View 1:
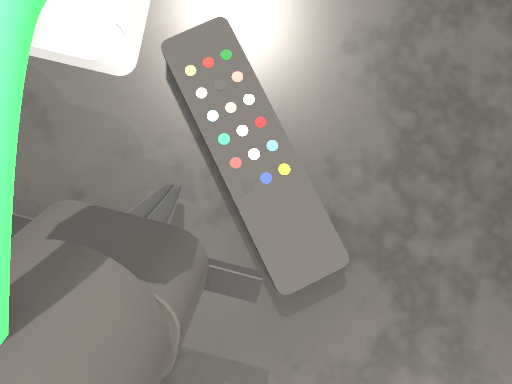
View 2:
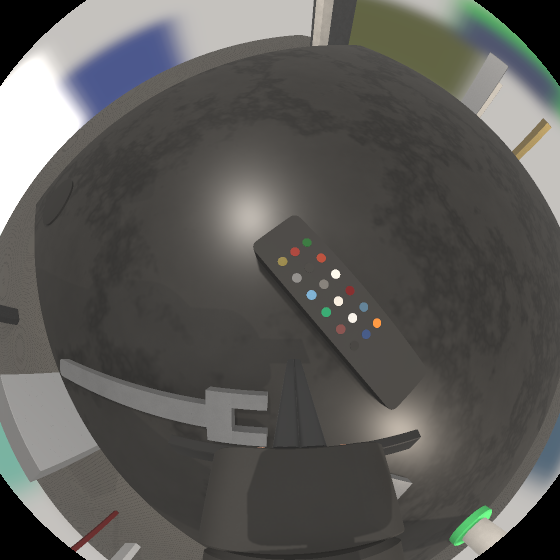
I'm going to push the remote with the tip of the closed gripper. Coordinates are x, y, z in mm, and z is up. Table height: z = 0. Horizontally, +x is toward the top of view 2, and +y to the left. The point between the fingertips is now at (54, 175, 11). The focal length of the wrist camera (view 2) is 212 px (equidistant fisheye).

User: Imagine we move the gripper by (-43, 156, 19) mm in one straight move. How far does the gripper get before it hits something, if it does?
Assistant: All the way

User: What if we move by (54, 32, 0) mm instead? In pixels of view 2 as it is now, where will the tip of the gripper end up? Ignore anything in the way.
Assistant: (250, 286)

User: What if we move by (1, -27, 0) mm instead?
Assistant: (330, 358)

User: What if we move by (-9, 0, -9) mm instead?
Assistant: (293, 370)
